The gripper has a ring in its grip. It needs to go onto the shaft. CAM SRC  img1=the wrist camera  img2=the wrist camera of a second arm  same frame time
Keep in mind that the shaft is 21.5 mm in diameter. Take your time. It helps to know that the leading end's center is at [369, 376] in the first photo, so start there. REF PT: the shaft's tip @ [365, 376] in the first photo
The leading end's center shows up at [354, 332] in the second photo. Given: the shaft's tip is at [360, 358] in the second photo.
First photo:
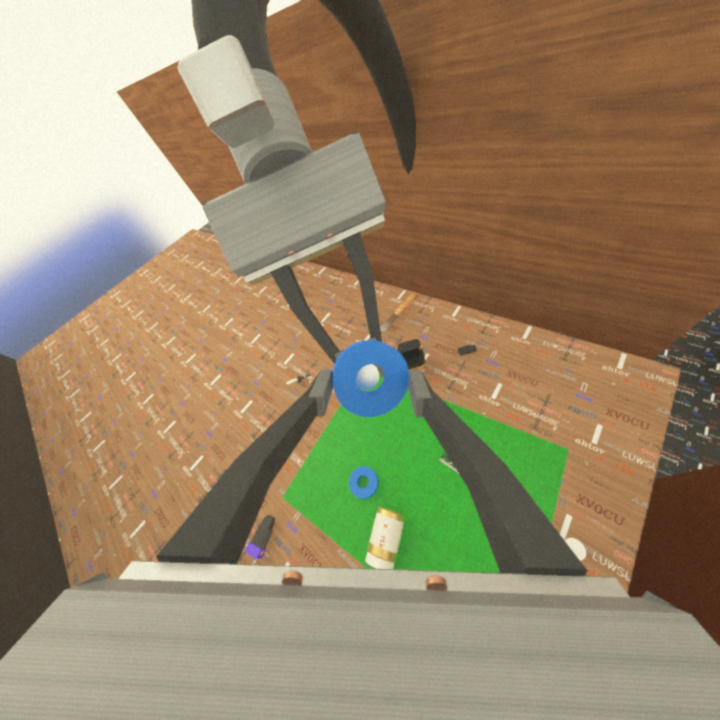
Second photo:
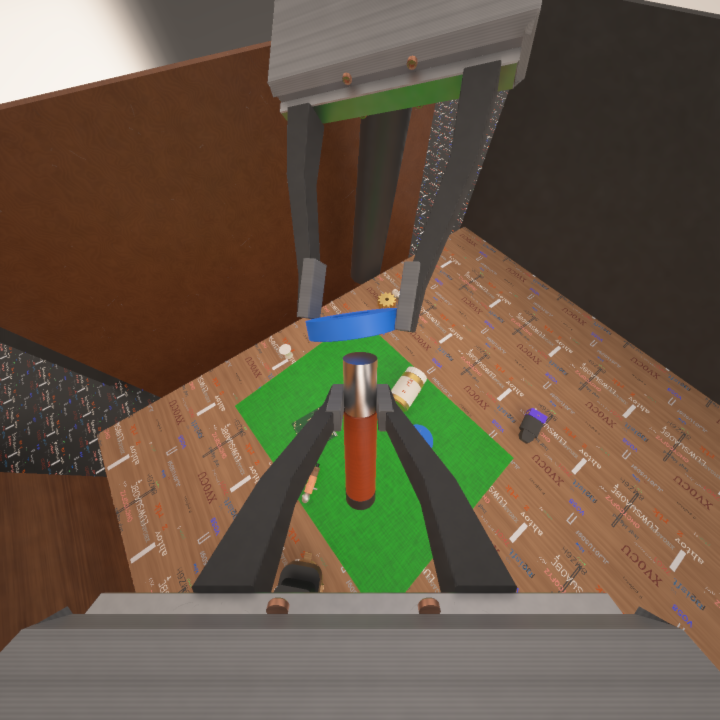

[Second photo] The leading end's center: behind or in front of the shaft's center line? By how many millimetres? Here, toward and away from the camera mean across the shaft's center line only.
In front, 1.0 mm
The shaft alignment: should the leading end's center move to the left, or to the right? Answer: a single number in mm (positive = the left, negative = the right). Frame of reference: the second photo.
-3.5
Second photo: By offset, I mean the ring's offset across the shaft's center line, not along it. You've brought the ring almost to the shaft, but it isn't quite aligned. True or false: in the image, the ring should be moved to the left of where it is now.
False
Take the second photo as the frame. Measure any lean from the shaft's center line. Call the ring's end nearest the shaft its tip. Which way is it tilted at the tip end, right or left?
right
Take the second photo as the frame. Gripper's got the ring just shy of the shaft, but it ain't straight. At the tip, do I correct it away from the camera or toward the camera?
Away
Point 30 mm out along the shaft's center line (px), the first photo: [364, 383]
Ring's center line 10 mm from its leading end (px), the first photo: [371, 380]
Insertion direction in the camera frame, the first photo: [0.02, -0.09, 1.00]
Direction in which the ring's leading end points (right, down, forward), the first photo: [-0.17, -0.18, 0.97]
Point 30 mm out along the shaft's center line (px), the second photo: [359, 309]
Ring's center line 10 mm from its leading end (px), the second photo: [351, 315]
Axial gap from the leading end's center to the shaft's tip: 16.6 mm
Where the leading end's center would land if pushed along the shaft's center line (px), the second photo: [354, 358]
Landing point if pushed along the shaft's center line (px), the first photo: [369, 373]
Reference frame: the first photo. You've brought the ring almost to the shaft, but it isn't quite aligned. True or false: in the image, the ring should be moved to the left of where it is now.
True
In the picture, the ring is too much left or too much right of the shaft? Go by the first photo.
Too much right
